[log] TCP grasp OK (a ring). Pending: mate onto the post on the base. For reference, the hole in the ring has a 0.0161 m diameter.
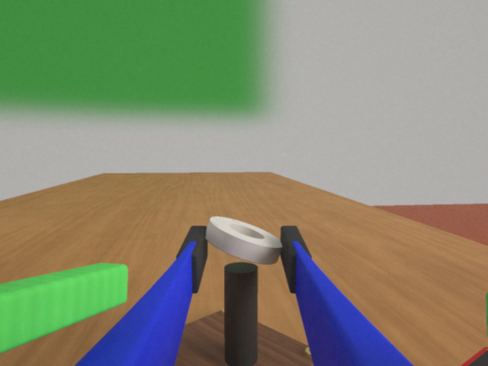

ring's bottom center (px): [241, 247]
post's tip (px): [241, 267]
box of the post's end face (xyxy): [224, 262, 257, 273]
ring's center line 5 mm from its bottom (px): [244, 236]
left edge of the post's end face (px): [224, 267]
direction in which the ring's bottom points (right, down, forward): [-0.33, 0.94, 0.09]
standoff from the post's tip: 9 mm
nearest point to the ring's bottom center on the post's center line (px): [241, 247]
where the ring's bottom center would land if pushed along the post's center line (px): [241, 267]
